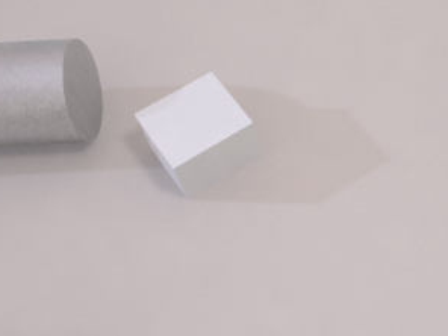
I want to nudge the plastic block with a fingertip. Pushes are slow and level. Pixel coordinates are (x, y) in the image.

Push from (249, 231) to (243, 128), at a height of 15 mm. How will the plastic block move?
It slides, and turns counterclockwise by about 25° (seen from above).
